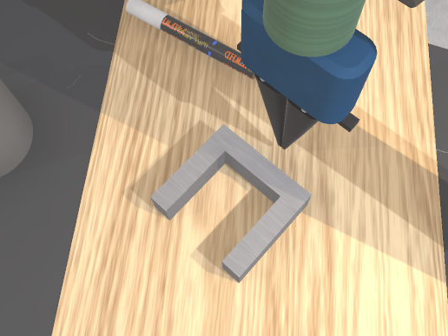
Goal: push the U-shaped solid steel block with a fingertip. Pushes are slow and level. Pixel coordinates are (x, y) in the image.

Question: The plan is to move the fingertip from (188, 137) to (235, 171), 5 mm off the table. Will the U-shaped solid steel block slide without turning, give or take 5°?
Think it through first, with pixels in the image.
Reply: In the image, it goes mostly right.
The center of mass is at (238, 193).
The push's line passes above the center of mass.
Pushing right, above the center of mass, turns it clockwise.
Answer: No.
